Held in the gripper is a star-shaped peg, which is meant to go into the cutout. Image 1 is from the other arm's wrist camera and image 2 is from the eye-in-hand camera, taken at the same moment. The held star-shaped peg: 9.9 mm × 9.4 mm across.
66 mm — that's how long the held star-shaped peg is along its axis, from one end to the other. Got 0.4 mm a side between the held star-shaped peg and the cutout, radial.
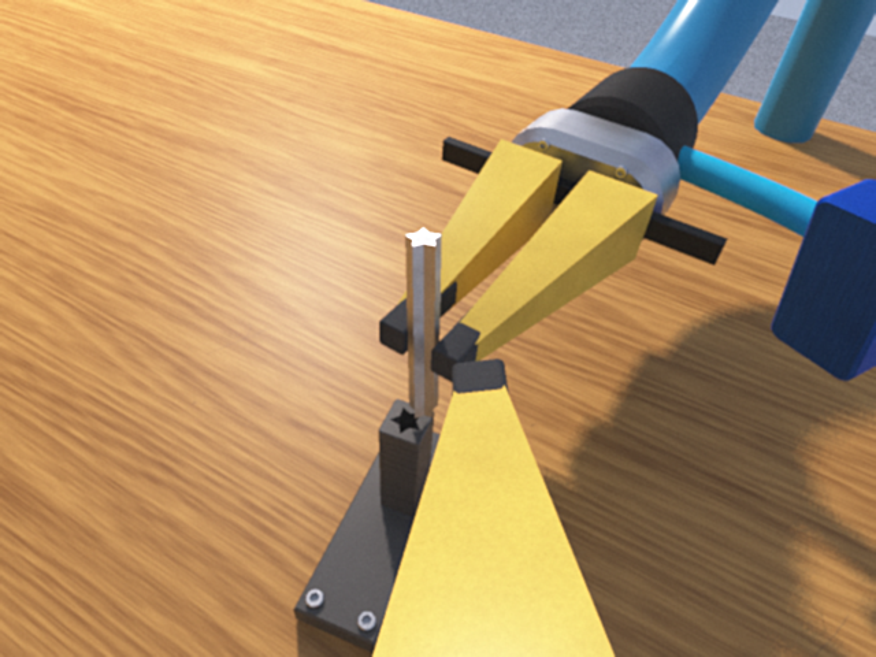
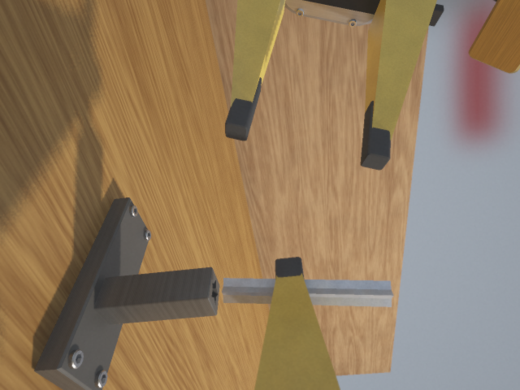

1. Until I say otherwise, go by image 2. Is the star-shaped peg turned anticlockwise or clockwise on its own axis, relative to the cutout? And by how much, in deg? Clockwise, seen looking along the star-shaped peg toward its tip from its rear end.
Clockwise, 13 degrees
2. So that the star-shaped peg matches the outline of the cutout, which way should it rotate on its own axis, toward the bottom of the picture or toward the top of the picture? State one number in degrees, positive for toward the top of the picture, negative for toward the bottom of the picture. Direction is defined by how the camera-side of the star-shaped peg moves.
-13
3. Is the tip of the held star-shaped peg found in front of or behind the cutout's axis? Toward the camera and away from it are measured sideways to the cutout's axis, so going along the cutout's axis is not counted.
In front
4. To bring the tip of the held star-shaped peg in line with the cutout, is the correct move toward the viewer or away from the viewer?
Away
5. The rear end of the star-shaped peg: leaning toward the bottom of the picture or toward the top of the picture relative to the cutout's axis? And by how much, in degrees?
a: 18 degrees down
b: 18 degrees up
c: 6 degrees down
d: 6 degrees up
c
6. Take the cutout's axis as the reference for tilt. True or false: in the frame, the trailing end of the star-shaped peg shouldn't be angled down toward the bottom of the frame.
True
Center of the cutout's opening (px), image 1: (406, 420)
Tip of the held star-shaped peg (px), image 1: (423, 408)
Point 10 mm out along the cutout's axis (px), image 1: (407, 402)
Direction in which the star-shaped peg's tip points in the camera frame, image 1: [-0.01, 0.78, 0.63]
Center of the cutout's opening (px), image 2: (214, 291)
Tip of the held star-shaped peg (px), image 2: (224, 289)
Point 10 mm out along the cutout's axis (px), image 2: (237, 288)
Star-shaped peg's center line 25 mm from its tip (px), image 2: (284, 290)
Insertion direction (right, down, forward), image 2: [-0.99, 0.12, 0.09]
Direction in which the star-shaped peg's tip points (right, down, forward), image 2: [-0.99, 0.01, 0.10]
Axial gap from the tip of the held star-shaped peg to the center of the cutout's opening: 5.5 mm
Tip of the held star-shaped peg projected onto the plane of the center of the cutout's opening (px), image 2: (211, 290)
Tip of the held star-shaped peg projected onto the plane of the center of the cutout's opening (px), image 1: (423, 418)
